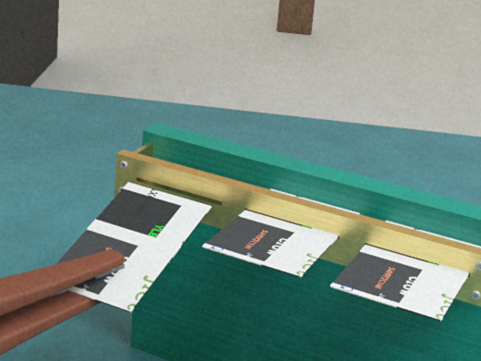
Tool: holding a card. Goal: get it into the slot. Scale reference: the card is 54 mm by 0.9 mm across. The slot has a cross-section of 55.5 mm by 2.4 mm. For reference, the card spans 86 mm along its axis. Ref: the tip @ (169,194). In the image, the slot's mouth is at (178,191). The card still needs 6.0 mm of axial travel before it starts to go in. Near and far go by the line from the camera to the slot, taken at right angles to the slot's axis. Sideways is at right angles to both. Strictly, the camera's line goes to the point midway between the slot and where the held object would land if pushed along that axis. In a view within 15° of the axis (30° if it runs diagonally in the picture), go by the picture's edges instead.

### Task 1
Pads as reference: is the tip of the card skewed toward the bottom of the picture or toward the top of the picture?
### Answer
Up
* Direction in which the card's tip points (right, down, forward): [0.47, -0.50, 0.73]
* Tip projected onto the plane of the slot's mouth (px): (174,190)

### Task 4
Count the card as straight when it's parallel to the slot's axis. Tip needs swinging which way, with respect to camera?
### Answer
Away from the camera.
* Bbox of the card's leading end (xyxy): [130, 182, 209, 206]

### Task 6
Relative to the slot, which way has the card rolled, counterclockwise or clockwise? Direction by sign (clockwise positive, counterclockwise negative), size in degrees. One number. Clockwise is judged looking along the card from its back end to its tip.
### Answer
-1

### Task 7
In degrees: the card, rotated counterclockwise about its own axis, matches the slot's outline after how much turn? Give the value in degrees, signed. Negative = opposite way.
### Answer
-1
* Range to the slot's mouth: 59.6 cm
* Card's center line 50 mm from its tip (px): (122,250)

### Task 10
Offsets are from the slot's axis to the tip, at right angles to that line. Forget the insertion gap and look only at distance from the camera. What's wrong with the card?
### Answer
Too far from the camera.

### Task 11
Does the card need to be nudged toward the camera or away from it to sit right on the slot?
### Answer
Toward it
